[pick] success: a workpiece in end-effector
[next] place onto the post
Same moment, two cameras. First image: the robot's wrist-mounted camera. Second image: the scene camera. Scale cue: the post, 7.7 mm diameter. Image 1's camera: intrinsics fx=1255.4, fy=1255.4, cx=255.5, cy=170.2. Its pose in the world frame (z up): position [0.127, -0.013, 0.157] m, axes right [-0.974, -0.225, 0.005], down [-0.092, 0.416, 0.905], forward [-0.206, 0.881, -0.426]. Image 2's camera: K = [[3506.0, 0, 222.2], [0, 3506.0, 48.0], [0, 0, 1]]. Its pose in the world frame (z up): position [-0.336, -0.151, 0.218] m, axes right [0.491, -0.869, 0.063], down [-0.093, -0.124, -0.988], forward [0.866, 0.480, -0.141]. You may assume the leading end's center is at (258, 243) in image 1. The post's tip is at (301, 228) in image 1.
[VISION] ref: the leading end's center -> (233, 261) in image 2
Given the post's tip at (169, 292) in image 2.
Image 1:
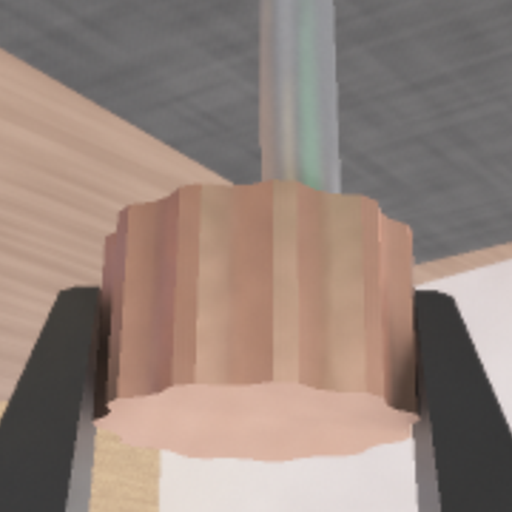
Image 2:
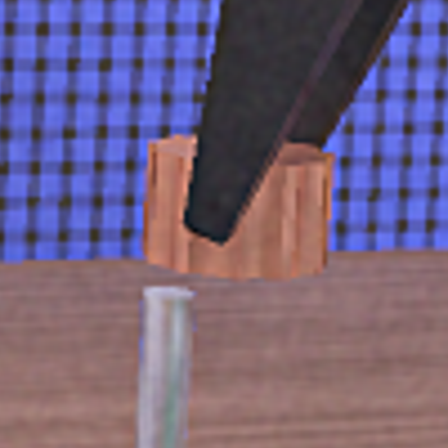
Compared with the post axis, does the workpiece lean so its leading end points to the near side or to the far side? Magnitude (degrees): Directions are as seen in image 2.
1° to the near side
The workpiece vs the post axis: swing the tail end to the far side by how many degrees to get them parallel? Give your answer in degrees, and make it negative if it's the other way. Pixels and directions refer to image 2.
-1
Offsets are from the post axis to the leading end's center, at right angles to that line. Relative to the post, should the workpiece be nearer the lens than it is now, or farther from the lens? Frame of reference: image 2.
Nearer
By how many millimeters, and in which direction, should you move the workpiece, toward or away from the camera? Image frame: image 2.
2 mm toward the camera
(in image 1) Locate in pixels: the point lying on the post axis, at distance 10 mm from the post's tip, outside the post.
(303, 327)
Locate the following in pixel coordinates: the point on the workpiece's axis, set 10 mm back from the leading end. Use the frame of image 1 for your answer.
(257, 352)
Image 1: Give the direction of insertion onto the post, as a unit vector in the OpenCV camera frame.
[0.00, -0.90, 0.43]
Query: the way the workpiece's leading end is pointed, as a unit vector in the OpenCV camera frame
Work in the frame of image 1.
[0.01, -0.90, 0.43]
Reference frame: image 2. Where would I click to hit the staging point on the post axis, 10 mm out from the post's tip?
(173, 225)
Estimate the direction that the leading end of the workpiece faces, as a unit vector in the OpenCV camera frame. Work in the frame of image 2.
[-0.07, 0.99, 0.13]
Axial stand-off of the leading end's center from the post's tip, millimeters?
5 mm
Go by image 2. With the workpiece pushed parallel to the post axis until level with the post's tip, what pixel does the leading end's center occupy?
(231, 294)
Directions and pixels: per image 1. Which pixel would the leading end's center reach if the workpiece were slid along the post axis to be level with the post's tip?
(258, 193)
